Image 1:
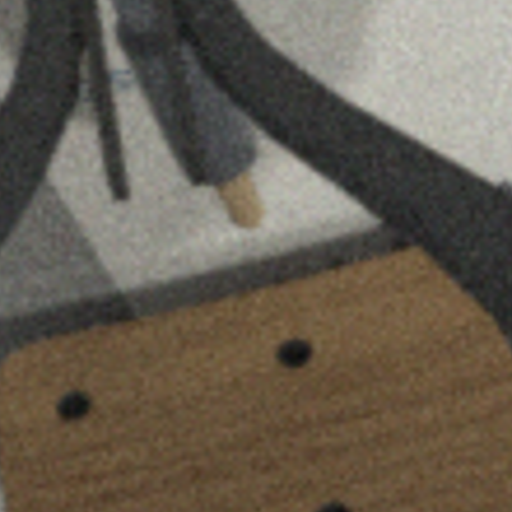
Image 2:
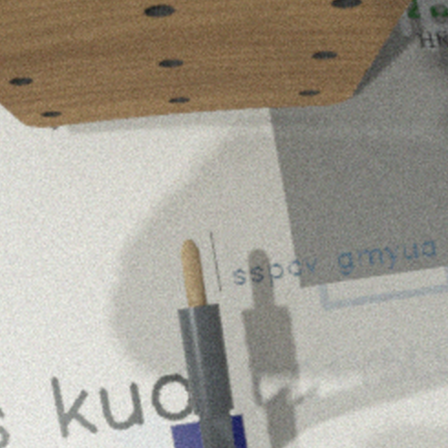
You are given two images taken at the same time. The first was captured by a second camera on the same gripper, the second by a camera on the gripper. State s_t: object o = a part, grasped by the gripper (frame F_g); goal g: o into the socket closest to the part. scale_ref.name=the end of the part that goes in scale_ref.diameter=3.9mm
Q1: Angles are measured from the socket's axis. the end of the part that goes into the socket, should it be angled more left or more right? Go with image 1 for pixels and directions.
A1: left
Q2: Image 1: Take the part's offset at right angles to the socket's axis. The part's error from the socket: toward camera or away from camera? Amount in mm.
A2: Toward camera, 1 mm.
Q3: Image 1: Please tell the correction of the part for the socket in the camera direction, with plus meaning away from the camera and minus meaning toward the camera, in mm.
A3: +1 mm
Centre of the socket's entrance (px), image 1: (294, 353)
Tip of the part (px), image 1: (252, 223)
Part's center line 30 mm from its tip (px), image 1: (172, 54)
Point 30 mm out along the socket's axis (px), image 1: (249, 214)
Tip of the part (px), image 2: (188, 240)
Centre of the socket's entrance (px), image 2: (179, 100)
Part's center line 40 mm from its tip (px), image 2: (217, 434)
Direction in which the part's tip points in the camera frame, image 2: [-0.14, -0.98, -0.14]
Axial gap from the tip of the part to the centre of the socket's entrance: 30 mm
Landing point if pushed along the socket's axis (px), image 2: (178, 99)
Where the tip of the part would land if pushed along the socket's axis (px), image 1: (296, 360)
